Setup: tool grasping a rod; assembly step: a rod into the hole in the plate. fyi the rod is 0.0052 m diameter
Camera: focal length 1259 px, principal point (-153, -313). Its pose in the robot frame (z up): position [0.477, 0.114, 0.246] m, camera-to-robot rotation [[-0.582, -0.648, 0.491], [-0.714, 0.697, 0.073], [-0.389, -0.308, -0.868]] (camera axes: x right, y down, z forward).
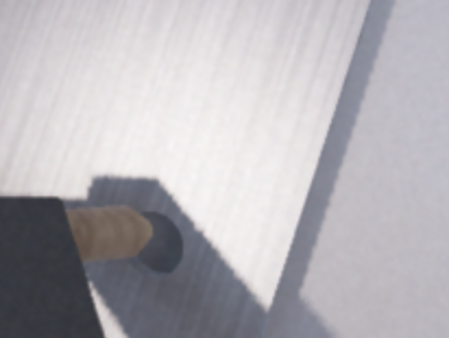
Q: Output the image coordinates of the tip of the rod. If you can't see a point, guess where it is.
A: (145, 229)

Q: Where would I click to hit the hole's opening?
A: (152, 243)

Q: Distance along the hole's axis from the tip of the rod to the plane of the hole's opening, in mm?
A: Unclear when looking along the axis: probably 0 to 15 mm. A side view would help.

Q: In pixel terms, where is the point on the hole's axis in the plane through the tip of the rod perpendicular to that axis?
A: (146, 246)

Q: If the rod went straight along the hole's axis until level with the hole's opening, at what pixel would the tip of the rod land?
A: (151, 227)

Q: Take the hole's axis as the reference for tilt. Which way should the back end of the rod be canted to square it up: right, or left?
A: It should be canted right.

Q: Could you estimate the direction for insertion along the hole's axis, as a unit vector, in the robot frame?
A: [0.00, 0.00, -1.00]

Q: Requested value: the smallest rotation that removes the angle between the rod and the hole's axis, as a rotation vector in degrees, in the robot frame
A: [25, -19, 0]

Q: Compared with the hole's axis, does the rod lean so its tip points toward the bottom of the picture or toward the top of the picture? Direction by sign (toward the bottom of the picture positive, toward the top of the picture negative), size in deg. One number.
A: -1

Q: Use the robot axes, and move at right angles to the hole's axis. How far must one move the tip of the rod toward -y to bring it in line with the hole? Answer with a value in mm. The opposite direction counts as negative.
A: -1.1

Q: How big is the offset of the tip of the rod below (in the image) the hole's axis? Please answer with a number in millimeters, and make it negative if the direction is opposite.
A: -1.7

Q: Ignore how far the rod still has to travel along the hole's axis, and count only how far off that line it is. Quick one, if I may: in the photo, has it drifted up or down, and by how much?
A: Up, 1.7 mm

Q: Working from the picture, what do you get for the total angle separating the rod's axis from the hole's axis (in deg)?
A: 31
